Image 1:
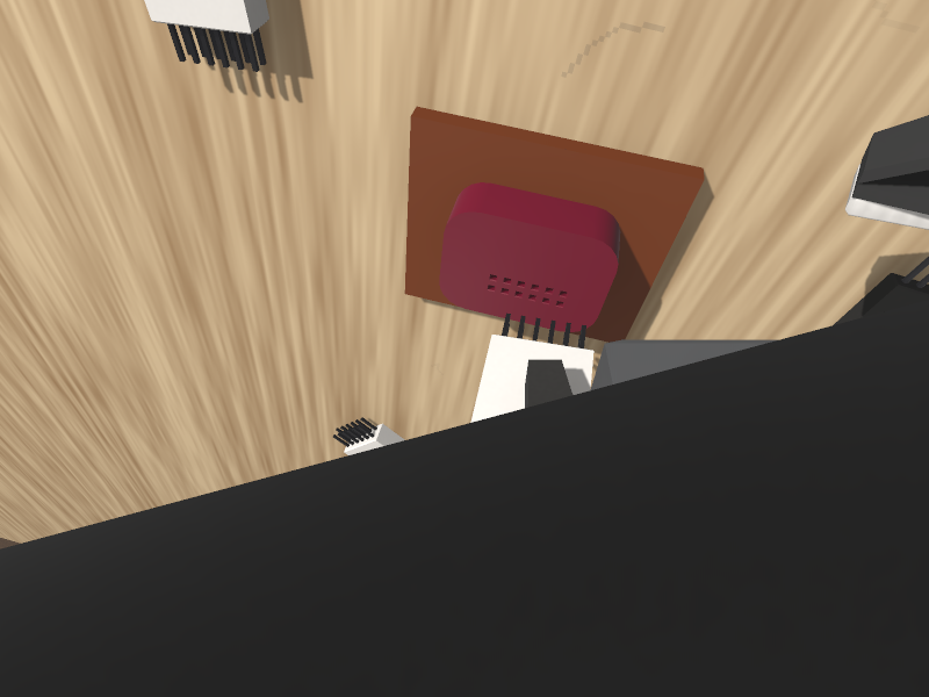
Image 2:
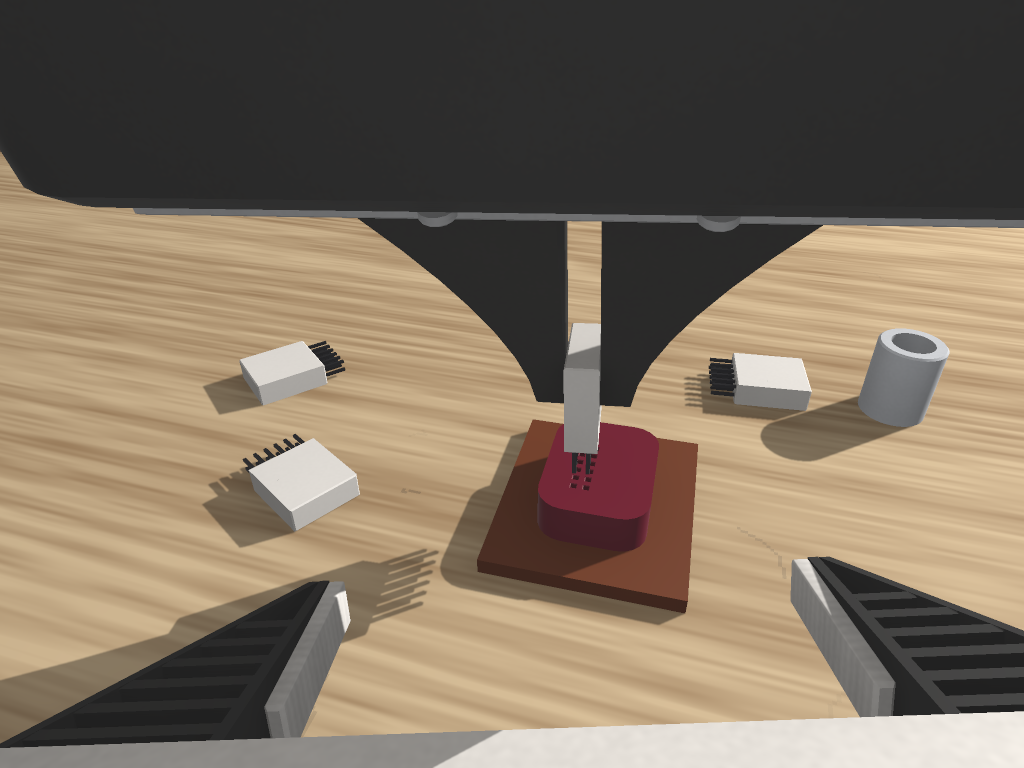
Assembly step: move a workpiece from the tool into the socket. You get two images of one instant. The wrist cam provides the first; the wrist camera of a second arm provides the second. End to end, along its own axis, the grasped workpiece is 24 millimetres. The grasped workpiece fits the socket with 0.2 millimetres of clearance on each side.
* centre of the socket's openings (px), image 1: (527, 291)
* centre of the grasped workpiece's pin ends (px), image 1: (544, 325)
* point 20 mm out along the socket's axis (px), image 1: (508, 377)
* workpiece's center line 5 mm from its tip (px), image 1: (541, 348)
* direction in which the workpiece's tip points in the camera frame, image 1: [0.21, -0.76, 0.62]
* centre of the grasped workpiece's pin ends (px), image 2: (583, 451)
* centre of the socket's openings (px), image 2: (584, 466)
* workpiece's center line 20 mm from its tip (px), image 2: (584, 365)
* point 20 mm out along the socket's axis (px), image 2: (590, 386)
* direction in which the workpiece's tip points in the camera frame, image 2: [0.04, 0.83, 0.56]
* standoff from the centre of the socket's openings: 7.4 mm
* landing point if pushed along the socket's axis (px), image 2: (581, 479)
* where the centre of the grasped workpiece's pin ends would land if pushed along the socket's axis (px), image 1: (550, 296)

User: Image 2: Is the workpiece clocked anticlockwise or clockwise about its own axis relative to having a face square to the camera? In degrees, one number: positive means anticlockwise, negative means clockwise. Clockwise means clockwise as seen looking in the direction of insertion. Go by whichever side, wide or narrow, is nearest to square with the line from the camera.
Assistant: -3.6

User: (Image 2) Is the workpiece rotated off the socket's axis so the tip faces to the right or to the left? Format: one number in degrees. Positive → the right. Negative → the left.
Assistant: 2.1

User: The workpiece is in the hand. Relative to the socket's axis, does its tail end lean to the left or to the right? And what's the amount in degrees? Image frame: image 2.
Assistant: left, 2.1 degrees

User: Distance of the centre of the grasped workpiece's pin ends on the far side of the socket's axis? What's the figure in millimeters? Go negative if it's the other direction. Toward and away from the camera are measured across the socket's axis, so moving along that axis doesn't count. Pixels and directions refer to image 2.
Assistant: -4.2

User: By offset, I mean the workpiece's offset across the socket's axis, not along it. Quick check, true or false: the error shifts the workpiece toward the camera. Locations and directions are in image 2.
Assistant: True

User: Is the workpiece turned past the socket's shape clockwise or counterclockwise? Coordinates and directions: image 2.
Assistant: counterclockwise

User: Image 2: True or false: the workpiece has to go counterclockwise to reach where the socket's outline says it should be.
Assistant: False.

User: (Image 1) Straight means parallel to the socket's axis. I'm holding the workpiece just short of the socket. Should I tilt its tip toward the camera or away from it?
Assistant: Away from the camera.

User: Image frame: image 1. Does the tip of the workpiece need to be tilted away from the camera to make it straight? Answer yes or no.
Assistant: yes

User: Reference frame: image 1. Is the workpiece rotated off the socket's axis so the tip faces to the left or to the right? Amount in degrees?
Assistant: left, 0.8 degrees
